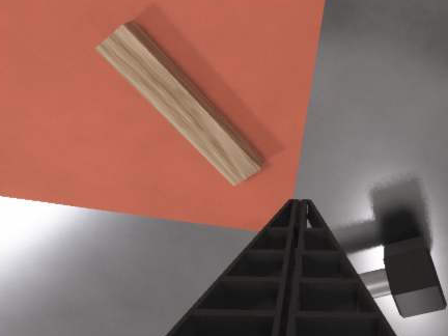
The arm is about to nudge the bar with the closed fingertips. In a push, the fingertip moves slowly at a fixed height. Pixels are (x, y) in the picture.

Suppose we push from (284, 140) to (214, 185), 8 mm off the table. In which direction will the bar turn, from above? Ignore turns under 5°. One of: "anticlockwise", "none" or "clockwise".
clockwise
